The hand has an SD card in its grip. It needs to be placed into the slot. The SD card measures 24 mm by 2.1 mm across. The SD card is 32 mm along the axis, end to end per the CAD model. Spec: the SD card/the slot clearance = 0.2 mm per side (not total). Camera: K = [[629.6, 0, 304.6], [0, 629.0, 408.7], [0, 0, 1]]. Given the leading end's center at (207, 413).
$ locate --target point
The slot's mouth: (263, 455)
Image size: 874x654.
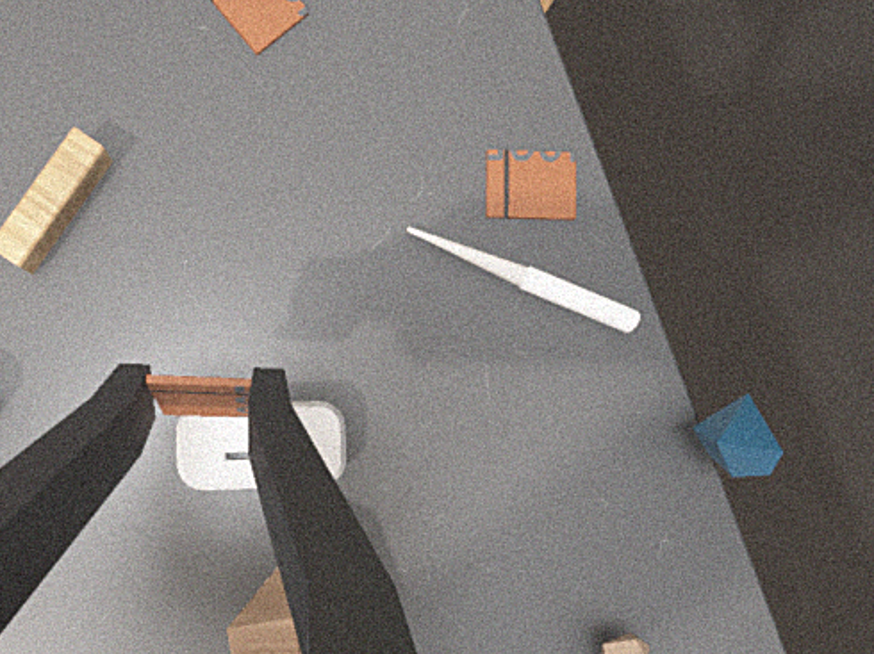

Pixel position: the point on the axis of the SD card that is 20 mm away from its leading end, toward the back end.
(202, 394)
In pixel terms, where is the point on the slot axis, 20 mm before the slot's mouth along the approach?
(261, 457)
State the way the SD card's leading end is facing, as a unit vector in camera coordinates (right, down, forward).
[-0.09, 0.24, 0.97]
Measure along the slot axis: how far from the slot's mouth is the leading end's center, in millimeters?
Hard to tell from nearly end-on: roughly 13 to 35 mm. A look from the side would settle it.
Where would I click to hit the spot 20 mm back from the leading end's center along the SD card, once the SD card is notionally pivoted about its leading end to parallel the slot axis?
(198, 410)
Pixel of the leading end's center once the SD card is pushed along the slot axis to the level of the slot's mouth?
(217, 415)
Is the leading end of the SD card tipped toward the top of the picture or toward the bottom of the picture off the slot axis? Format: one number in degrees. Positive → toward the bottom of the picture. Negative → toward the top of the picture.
12
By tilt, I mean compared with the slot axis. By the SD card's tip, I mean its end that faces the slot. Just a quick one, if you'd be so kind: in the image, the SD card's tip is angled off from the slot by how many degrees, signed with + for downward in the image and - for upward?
+12°
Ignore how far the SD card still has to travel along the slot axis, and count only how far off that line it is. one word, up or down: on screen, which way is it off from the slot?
up
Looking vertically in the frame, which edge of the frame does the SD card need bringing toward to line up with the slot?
The bottom edge
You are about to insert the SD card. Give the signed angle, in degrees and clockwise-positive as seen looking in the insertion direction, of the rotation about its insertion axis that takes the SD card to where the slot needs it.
-3°
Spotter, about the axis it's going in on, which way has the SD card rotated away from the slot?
Clockwise
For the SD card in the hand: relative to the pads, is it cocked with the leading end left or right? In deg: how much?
4° left
